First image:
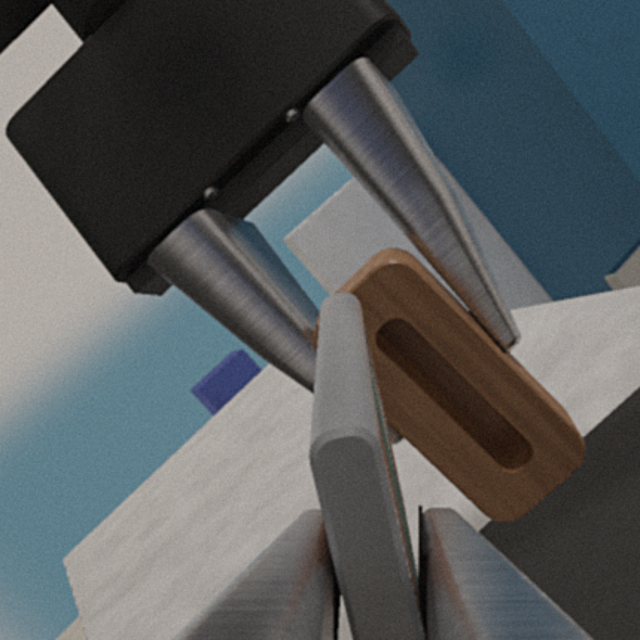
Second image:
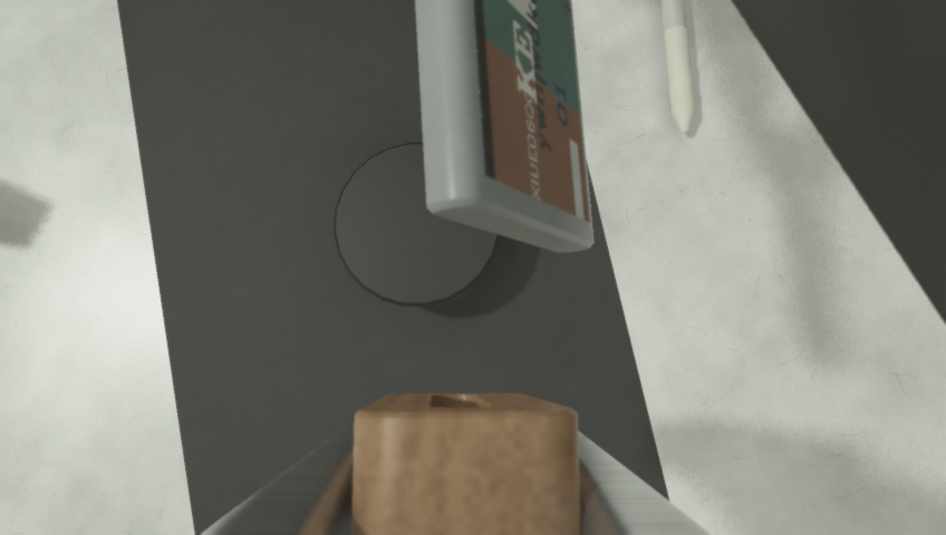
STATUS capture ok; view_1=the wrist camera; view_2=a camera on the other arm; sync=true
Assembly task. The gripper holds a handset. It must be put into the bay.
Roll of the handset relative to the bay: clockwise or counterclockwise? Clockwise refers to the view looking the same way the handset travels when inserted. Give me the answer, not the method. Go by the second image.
clockwise
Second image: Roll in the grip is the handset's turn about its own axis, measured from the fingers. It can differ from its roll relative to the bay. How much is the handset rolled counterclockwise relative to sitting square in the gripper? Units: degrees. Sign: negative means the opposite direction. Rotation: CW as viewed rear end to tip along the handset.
12
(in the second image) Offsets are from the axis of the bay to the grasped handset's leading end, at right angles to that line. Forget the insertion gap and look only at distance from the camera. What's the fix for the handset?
Move it away from the camera.
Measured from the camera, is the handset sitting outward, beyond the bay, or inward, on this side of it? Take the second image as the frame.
Inward
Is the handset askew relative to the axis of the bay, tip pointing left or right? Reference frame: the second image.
right
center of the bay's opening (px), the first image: (455, 396)
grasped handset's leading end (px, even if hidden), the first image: (362, 404)
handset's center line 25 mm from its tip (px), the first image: (366, 440)
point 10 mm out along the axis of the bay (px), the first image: (458, 409)
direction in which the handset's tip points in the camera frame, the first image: [-0.05, -0.19, 0.98]
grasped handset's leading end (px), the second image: (524, 233)
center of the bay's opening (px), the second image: (456, 399)
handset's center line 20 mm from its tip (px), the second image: (516, 129)
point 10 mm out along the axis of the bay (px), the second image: (457, 352)
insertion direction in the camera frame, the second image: [0.00, 0.99, -0.14]
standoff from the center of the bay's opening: 31.0 mm
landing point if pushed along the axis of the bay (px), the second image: (526, 405)
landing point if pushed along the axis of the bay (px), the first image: (364, 365)
